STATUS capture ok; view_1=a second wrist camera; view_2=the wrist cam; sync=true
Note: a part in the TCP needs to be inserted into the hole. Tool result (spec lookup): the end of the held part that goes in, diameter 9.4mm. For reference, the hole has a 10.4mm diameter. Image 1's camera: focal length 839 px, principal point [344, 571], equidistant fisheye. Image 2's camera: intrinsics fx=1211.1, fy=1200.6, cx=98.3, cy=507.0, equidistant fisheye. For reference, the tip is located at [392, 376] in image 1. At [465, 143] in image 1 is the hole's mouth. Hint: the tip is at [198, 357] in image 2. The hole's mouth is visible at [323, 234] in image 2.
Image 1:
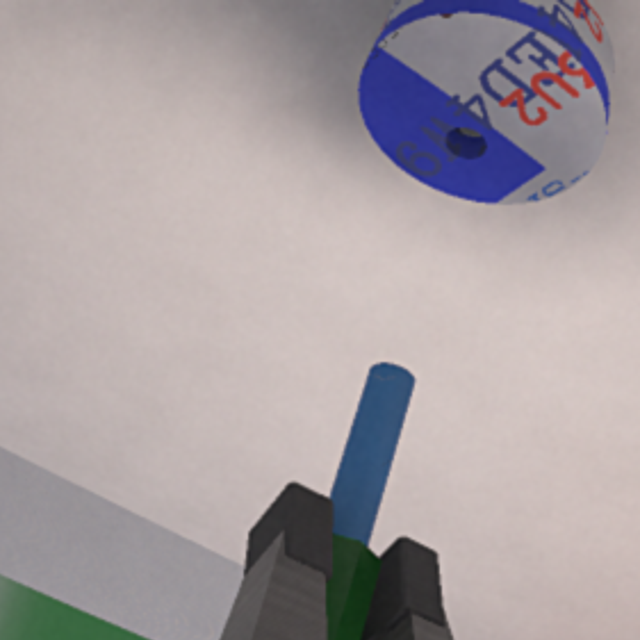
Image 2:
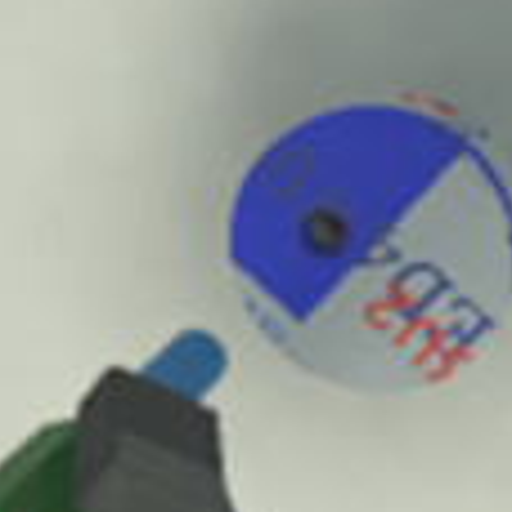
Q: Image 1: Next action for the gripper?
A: It's lined up and straight, so push it straight in.

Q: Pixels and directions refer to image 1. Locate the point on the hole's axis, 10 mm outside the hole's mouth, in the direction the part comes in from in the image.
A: [457, 169]

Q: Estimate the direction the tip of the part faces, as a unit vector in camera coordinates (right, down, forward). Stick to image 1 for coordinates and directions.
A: [0.27, -0.91, 0.31]

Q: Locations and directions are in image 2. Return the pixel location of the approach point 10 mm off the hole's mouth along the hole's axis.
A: [309, 247]

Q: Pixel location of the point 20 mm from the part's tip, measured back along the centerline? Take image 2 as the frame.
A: [145, 410]

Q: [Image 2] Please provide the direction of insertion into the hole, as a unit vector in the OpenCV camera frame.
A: [0.42, -0.46, 0.78]

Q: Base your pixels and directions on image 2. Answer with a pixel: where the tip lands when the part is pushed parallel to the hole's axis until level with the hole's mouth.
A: [324, 233]

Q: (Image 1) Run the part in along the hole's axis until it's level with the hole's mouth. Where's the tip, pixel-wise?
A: [464, 142]
